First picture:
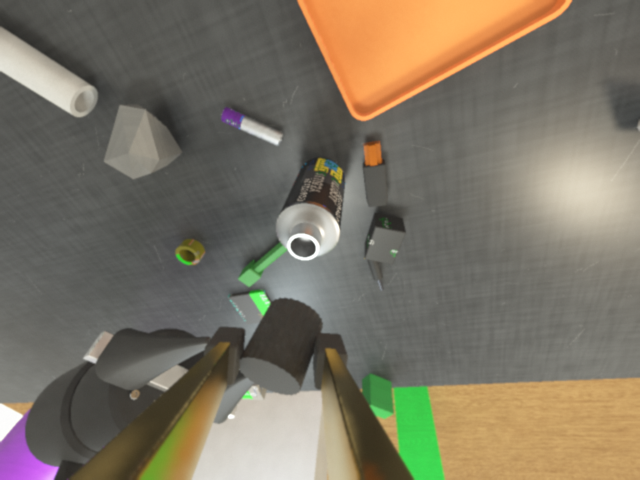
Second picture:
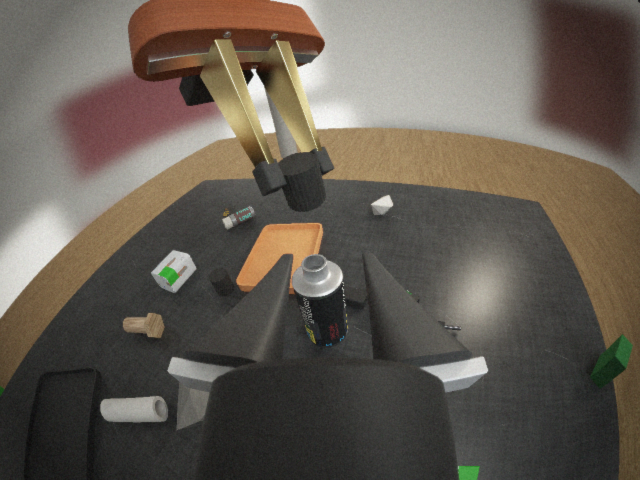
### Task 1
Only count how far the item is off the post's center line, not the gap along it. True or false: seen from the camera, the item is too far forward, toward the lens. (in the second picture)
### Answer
False
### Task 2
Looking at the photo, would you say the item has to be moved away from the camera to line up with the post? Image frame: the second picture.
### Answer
No
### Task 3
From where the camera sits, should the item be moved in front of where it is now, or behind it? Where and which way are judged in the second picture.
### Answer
in front
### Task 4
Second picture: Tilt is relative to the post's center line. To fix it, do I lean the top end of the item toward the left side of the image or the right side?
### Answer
Right side
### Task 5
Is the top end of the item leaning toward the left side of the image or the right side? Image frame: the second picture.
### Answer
Left side
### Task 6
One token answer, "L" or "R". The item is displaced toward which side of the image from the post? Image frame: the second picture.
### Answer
R
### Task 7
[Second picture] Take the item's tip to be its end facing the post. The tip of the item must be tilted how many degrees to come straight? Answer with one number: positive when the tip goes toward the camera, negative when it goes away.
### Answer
+10°
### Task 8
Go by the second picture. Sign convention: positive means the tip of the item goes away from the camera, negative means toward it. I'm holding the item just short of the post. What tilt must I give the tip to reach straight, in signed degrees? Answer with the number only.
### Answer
-10
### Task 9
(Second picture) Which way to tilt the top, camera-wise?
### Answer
Away from the camera.
